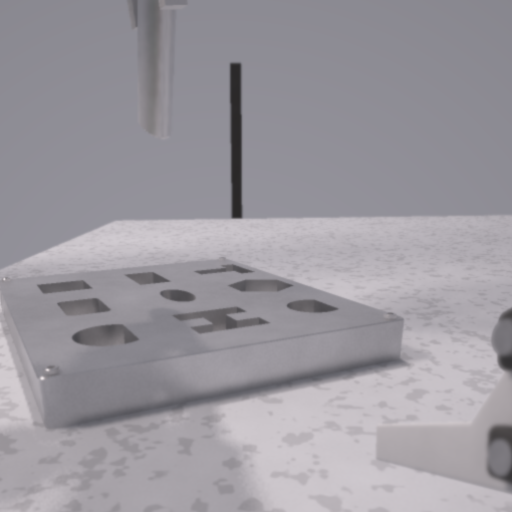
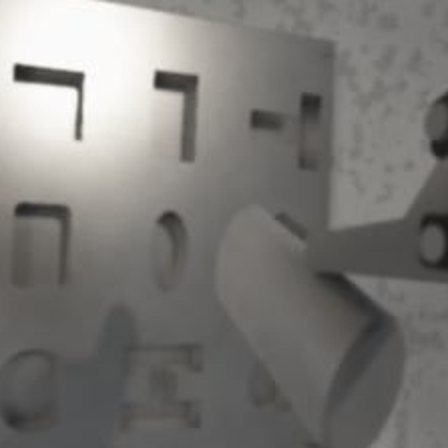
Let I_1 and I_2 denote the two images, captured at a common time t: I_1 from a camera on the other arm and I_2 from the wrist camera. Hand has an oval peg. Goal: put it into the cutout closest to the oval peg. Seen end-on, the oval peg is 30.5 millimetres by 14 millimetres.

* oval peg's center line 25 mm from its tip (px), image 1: (155, 71)
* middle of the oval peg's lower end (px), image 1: (154, 128)
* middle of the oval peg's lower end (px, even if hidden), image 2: (240, 256)
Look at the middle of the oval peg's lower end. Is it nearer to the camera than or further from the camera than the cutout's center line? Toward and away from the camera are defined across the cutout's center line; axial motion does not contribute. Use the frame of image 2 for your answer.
nearer
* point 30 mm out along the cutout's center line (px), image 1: (174, 239)
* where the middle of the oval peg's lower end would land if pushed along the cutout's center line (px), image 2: (150, 251)
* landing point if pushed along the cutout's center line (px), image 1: (164, 297)
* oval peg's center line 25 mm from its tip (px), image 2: (279, 300)
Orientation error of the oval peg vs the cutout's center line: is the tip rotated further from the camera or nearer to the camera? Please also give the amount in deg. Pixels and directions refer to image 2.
2.3° further
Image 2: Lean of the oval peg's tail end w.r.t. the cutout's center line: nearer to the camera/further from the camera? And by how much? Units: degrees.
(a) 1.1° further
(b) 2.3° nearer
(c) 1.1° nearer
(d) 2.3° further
b
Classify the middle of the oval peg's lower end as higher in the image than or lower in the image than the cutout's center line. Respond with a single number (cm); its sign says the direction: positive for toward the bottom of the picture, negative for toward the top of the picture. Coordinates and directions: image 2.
+0.06
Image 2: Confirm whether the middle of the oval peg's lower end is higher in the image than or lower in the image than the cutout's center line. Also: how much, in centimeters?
0.06 cm lower
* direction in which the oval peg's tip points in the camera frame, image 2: [-0.20, -0.36, 0.91]
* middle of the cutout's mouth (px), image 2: (168, 251)
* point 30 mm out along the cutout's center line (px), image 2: (195, 252)
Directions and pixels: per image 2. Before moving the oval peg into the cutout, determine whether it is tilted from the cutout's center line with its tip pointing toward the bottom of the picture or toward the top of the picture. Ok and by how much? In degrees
21.9° up
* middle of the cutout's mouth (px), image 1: (177, 295)
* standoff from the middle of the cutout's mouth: 8.39 cm
